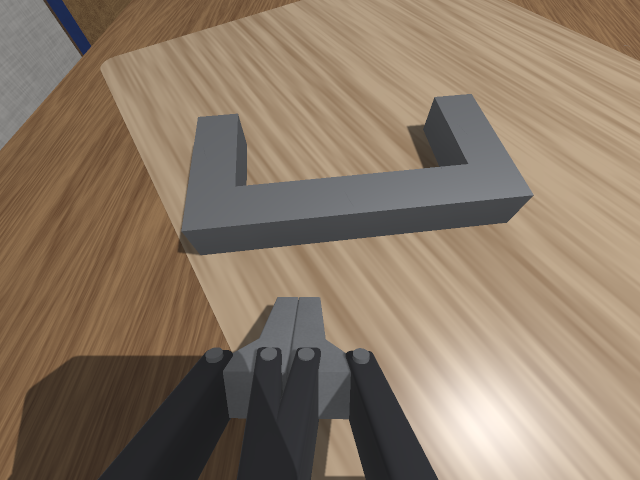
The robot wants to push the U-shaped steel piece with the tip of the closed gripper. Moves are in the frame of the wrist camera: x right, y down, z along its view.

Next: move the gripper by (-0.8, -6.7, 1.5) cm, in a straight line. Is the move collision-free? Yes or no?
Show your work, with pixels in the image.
Path of the gripper's tip: (299, 315) to (283, 158)
Height above the table: 0.7 cm to 2.8 cm
After 3.2 cm, a finger hits the U-shaped steel piece at (270, 222).
Answer: No

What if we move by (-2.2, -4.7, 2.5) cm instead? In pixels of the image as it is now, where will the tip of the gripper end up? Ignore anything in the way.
(258, 206)

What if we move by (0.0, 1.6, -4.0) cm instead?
(288, 413)

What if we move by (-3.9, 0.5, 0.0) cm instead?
(203, 327)

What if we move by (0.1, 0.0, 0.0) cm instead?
(301, 315)

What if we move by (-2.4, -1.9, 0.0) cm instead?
(240, 267)

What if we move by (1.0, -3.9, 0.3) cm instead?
(324, 218)
